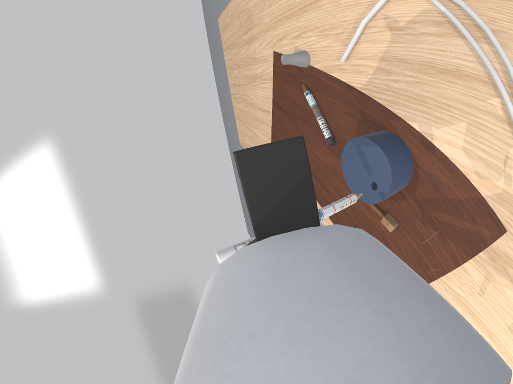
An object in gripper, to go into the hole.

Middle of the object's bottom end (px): (362, 193)
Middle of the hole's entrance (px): (374, 186)
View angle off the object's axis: 42.8 degrees
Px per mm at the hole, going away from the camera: 0.7
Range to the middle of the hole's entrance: 20.7 cm
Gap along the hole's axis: 21.5 mm
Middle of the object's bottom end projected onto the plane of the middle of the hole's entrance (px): (376, 186)

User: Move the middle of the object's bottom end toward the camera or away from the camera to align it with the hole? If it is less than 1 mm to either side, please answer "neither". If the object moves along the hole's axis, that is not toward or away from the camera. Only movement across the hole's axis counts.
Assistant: Away

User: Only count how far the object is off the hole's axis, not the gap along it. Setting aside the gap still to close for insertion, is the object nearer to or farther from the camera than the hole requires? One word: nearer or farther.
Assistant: nearer

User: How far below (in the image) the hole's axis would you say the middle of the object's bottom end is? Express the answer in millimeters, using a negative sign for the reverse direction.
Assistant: 1.4

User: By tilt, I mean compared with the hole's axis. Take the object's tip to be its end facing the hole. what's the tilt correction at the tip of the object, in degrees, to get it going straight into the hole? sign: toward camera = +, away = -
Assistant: +5.7°

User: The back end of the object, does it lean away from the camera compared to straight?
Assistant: No
